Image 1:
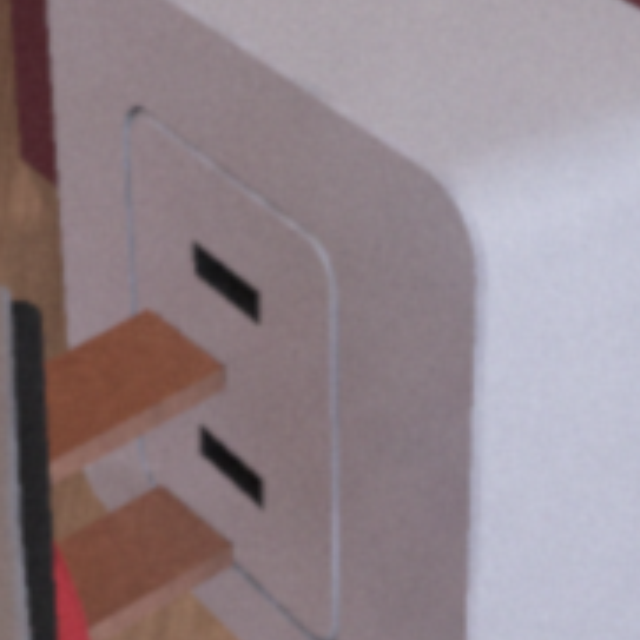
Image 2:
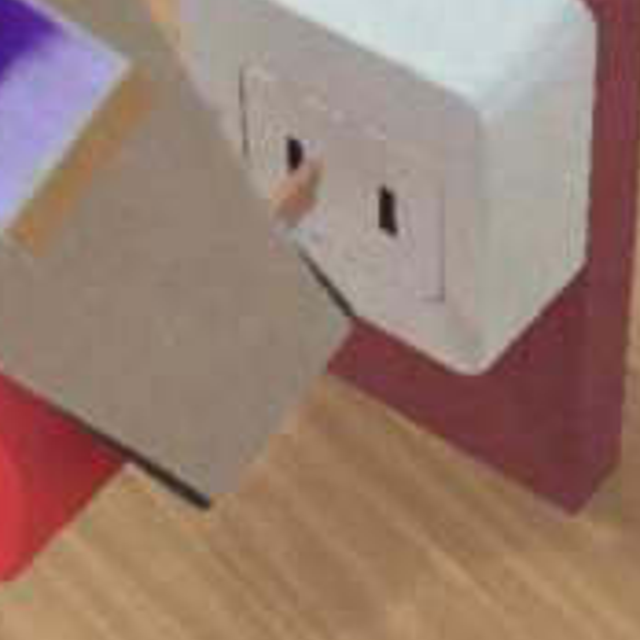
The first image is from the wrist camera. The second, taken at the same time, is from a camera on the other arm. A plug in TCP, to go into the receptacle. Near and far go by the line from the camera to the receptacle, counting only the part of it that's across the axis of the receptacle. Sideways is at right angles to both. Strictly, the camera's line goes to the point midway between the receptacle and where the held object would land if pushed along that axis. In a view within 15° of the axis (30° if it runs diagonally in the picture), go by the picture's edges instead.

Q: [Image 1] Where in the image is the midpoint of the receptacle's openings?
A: [228, 376]
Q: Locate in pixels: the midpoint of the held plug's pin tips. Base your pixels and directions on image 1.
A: [196, 435]
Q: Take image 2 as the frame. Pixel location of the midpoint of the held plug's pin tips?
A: [264, 152]
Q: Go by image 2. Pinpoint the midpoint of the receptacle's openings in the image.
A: [341, 186]
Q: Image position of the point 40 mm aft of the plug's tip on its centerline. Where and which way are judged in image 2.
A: [32, 373]
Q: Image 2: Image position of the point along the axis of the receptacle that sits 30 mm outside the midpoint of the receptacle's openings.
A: [161, 355]
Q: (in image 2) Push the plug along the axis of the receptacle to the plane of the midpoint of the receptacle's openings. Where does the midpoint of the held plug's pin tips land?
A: [309, 111]
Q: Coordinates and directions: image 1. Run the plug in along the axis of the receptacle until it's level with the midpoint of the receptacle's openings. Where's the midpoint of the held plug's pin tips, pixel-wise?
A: [316, 391]
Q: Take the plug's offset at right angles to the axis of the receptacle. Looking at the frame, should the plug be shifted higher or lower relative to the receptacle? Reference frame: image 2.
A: Lower
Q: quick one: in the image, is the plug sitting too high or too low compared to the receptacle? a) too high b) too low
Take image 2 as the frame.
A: a
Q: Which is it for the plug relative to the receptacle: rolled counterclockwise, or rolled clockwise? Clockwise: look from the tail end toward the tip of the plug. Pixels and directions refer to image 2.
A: Clockwise
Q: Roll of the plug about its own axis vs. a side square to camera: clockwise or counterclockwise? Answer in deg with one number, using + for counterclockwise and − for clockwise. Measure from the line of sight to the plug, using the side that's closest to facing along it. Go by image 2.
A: +27
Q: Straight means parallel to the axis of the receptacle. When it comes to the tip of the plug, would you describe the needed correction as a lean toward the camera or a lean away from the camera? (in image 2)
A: Toward
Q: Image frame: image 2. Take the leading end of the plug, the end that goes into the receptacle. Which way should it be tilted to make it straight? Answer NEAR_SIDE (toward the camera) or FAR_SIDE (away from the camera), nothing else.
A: NEAR_SIDE
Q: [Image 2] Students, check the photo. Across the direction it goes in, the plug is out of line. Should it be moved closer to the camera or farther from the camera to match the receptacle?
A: Farther
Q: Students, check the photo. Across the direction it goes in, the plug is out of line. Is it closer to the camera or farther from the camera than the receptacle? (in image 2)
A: Closer
